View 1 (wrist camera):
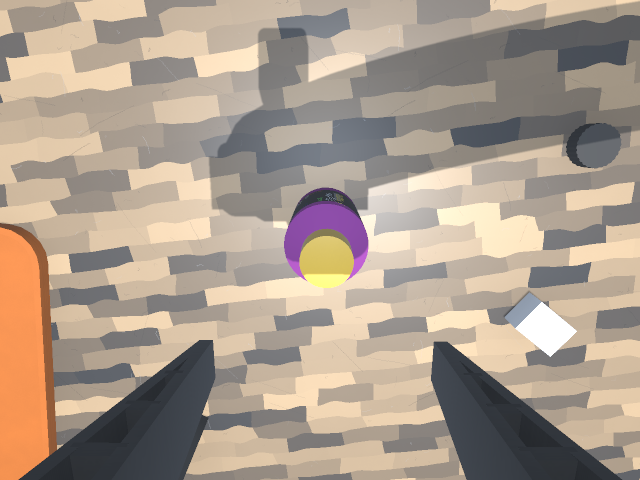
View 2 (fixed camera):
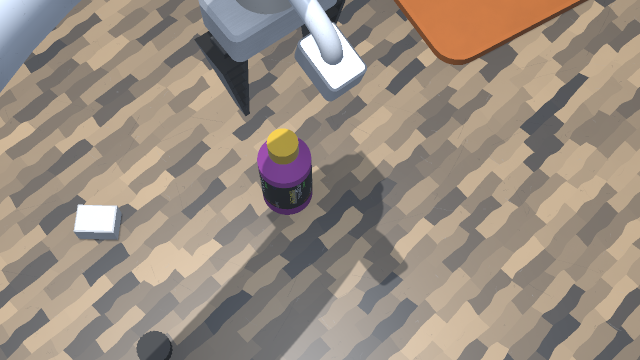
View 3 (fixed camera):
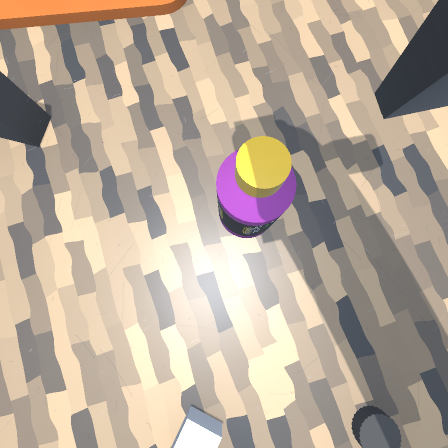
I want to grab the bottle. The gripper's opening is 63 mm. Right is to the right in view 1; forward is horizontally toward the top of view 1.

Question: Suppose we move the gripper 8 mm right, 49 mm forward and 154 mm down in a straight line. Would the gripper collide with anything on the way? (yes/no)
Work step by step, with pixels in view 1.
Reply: Path of the gripper's tip: (323, 359) to (337, 159)
Height above the table: 206 mm to 51 mm
Nothing is in the way.
Answer: no
